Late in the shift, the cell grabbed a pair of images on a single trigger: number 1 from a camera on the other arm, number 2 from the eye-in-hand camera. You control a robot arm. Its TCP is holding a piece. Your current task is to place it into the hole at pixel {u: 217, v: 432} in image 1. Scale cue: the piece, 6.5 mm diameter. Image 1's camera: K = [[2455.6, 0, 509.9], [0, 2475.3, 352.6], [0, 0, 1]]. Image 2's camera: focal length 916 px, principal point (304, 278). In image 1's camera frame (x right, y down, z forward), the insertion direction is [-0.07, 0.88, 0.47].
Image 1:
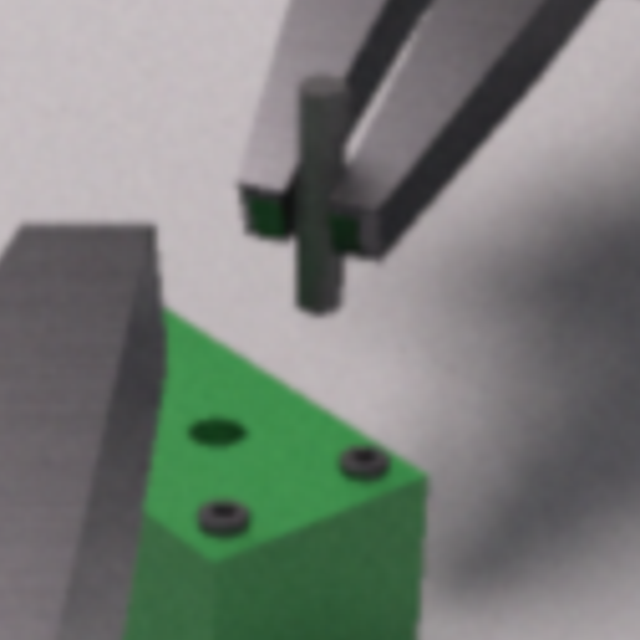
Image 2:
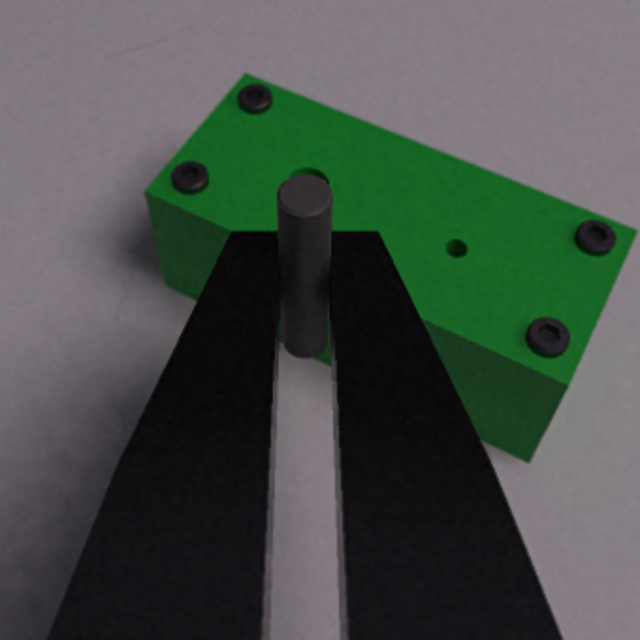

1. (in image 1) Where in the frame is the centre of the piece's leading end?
(318, 305)

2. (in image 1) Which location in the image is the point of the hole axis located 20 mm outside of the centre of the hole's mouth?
(220, 284)

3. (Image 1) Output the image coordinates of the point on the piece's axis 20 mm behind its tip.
(321, 167)

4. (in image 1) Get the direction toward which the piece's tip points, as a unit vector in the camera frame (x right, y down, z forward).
[-0.06, 0.86, 0.50]

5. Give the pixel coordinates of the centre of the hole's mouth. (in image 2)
(307, 184)

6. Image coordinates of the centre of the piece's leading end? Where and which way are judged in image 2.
(305, 340)

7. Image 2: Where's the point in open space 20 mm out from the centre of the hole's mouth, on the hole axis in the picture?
(307, 95)

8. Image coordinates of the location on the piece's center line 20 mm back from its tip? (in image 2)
(304, 254)

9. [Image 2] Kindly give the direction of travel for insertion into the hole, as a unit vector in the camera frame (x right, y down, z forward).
[0.00, 0.56, 0.83]

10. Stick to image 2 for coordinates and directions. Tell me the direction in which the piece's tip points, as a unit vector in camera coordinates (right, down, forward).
[0.00, 0.59, 0.80]

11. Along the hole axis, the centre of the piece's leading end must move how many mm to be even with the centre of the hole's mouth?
3 mm

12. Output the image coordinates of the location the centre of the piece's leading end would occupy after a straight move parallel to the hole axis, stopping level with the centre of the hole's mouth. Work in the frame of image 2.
(305, 350)

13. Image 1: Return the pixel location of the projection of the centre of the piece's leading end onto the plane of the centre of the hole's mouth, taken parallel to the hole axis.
(318, 324)

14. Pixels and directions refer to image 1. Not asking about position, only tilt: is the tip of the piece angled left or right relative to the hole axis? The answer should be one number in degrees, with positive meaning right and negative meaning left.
+1

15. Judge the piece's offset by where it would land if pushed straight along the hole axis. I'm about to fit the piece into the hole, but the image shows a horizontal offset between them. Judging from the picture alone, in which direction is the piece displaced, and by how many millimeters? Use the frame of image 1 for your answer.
Right, 12 mm.

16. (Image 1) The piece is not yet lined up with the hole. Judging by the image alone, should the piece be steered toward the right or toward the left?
Toward the left

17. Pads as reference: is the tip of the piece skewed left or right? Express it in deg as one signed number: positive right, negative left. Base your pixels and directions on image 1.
0

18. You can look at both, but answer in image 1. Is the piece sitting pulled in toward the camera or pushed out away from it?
Pushed out away from the camera, 29 mm.

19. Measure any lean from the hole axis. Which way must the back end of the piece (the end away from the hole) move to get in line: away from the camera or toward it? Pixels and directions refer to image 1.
Away from the camera

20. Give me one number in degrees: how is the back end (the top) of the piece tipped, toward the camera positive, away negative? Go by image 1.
+2°
